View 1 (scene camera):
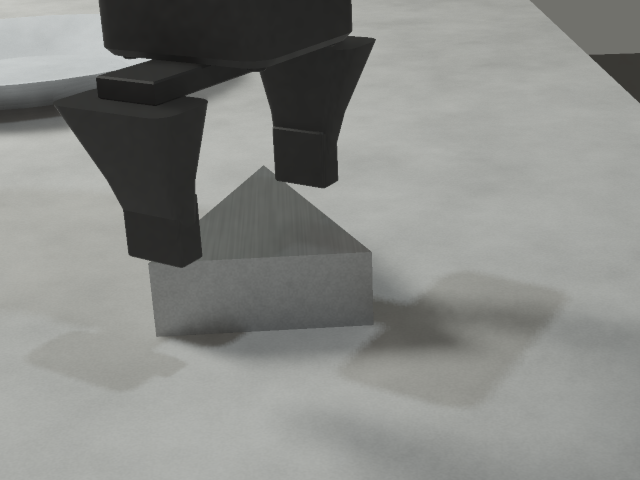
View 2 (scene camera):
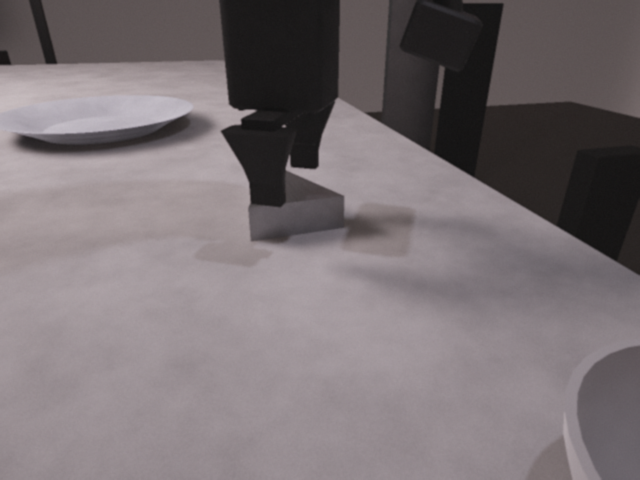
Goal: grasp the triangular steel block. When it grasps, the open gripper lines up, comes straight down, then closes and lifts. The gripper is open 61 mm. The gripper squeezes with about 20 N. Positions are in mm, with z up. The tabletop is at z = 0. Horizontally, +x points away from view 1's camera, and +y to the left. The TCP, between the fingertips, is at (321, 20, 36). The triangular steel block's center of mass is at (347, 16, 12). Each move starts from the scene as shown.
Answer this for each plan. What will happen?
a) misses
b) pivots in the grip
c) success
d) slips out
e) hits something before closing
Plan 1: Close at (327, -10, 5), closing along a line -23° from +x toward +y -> d
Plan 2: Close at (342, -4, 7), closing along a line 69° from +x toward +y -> e
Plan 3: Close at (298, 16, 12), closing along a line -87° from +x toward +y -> a
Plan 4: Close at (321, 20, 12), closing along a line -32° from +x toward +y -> e
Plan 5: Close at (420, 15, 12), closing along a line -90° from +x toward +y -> a
